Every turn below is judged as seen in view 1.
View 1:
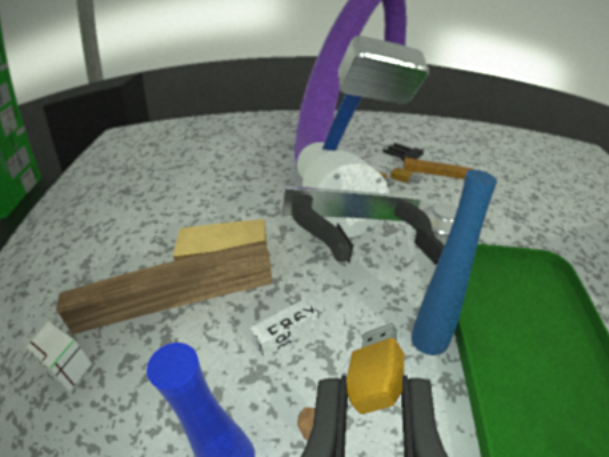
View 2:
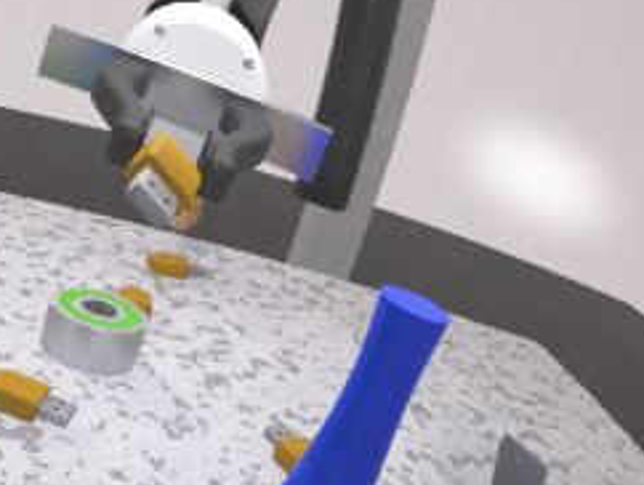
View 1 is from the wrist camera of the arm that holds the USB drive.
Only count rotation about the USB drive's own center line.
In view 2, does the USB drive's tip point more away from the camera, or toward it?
toward
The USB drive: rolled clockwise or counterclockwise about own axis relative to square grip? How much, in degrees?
29° counterclockwise
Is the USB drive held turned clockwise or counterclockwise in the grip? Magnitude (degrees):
29° counterclockwise
